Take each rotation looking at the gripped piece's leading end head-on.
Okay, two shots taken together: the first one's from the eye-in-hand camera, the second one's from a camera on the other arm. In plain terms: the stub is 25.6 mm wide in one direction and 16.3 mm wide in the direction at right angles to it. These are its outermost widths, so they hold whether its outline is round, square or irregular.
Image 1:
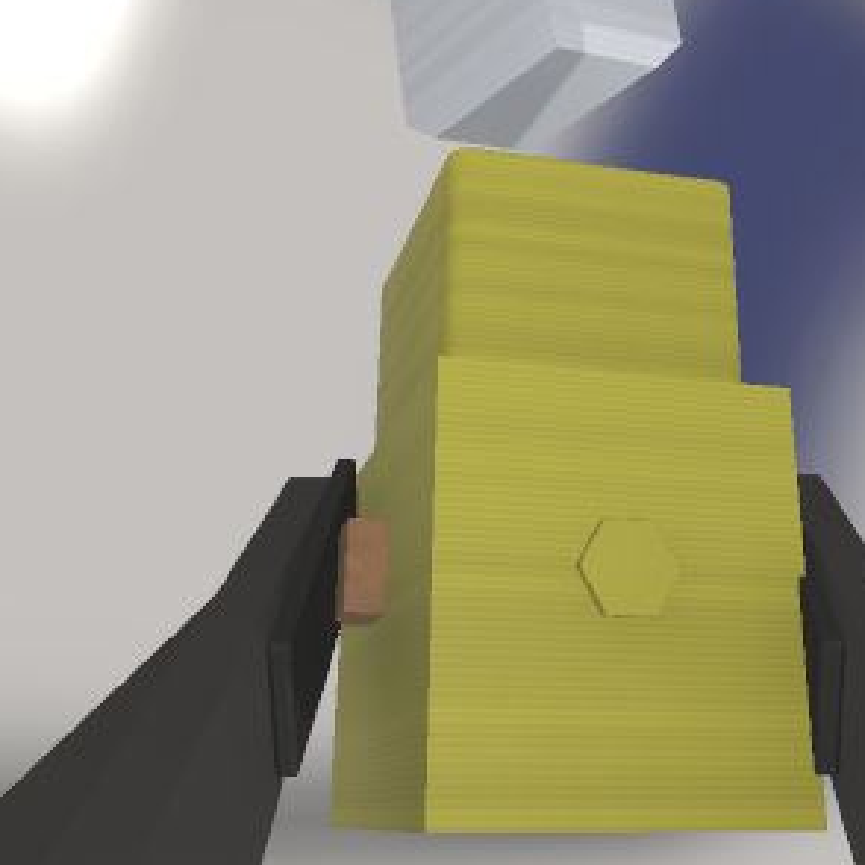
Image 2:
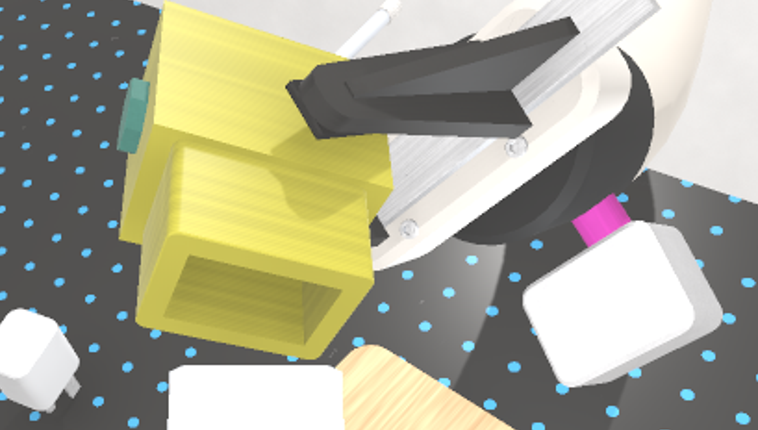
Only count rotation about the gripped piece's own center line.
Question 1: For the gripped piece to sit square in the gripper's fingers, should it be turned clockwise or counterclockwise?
Clockwise
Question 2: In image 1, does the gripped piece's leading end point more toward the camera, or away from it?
Away
